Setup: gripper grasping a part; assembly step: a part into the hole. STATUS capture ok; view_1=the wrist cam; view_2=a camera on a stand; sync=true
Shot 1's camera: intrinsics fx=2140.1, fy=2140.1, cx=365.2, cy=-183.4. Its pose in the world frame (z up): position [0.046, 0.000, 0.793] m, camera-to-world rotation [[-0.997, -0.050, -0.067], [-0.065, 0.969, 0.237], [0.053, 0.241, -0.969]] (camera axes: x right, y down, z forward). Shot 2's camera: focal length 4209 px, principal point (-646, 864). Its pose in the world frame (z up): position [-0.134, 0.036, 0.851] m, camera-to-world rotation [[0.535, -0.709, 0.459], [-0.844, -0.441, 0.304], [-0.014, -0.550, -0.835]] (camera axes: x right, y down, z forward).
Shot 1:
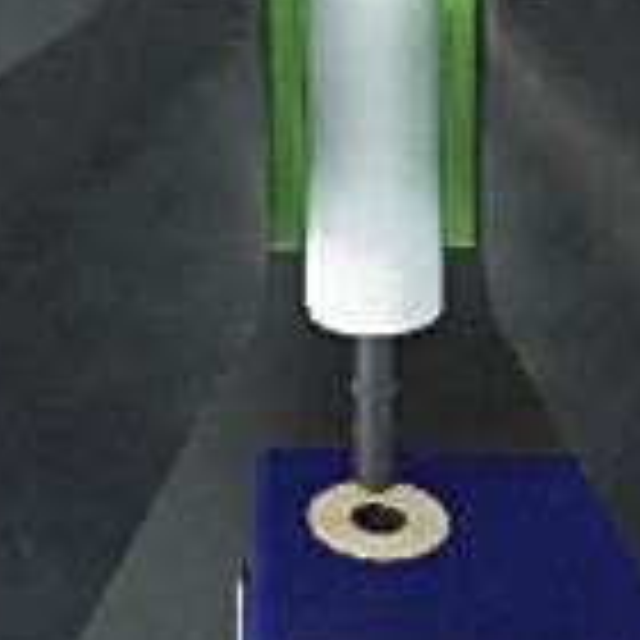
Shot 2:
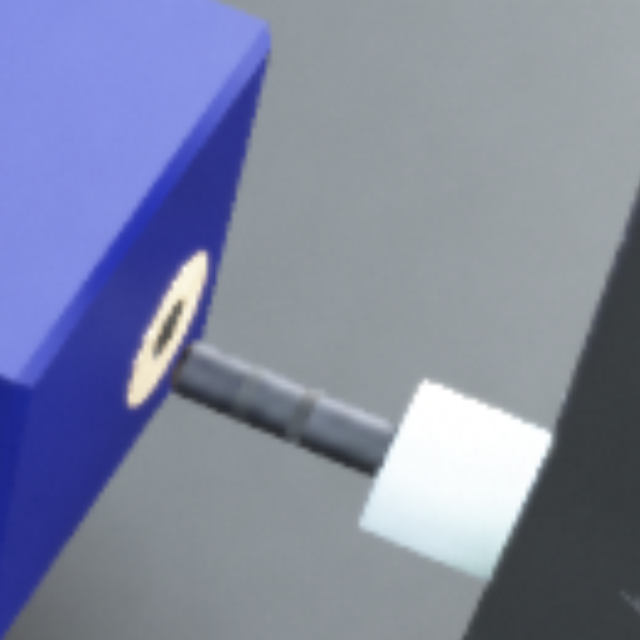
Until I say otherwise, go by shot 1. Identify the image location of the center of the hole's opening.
(378, 519)

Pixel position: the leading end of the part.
(377, 485)

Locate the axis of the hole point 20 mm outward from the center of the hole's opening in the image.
(397, 263)

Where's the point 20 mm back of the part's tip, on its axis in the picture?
(374, 226)

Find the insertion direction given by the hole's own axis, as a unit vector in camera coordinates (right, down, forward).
[-0.06, 0.97, 0.24]

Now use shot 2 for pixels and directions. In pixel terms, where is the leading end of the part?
(178, 364)

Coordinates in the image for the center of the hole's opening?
(167, 329)

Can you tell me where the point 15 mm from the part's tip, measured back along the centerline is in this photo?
(408, 461)

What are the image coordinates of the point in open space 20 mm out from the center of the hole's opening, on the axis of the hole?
(472, 465)

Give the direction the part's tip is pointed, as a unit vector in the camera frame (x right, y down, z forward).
[-0.88, -0.42, 0.23]

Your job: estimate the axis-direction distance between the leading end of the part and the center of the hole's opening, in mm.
1 mm

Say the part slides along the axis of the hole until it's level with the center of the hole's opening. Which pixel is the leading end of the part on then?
(161, 356)

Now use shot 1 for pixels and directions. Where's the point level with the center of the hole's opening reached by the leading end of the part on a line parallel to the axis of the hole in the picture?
(376, 499)

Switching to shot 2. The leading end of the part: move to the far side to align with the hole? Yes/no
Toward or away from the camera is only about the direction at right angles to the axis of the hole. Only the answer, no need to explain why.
No

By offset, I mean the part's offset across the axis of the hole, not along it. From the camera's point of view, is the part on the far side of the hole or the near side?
The far side

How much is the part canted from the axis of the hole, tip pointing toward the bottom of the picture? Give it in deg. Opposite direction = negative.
1

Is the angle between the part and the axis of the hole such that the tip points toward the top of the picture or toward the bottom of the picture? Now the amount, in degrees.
Down, 1°

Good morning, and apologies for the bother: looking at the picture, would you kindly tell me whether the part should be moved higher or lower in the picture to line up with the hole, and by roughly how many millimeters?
Higher, by 2 mm

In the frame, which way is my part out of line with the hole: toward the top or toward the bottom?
bottom

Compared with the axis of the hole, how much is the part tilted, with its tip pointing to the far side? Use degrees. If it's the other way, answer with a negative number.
-5

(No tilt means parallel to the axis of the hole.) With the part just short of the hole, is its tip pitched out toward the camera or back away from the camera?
Out toward the camera

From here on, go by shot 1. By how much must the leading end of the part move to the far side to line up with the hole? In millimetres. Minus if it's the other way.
-3

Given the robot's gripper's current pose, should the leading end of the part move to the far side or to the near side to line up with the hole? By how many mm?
Near side, 3 mm
